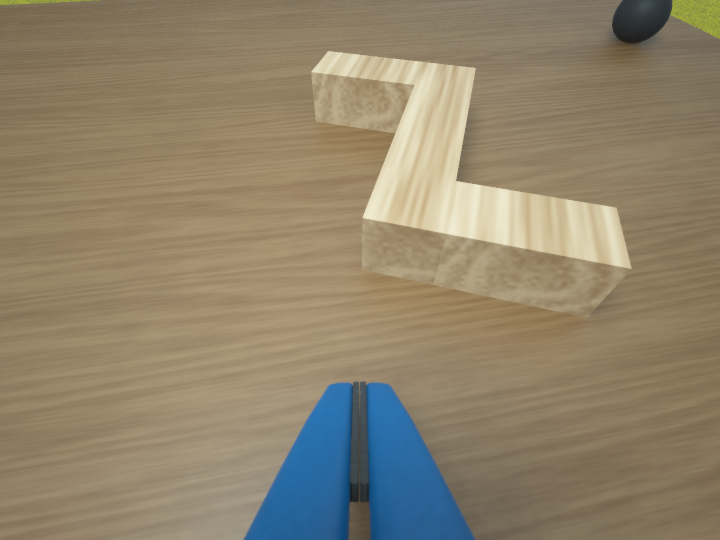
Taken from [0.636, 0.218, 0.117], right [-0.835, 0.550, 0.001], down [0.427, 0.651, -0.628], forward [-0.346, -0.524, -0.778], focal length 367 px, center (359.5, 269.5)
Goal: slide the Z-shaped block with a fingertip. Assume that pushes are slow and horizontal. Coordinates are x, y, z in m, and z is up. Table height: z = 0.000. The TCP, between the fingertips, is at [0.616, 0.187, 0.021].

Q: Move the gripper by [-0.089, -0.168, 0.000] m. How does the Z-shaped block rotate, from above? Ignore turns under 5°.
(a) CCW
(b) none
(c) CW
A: c

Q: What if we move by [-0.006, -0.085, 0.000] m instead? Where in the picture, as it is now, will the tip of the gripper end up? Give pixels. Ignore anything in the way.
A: [252, 203]

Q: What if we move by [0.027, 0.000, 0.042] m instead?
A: [210, 380]

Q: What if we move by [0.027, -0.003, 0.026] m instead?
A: [233, 403]

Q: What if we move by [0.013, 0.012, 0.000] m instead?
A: [341, 458]
